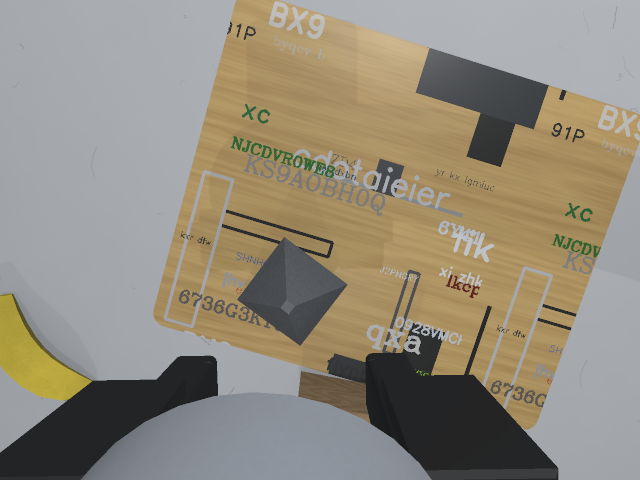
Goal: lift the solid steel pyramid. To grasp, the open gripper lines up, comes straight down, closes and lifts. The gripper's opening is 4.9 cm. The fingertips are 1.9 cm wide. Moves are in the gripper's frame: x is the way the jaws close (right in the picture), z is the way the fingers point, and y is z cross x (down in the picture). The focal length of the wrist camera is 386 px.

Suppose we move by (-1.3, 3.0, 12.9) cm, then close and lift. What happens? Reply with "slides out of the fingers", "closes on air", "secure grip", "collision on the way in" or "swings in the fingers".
slides out of the fingers

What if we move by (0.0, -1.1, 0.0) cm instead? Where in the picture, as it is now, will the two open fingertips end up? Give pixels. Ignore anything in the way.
(217, 350) and (365, 348)

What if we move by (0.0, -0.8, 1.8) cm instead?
(230, 339) and (359, 337)
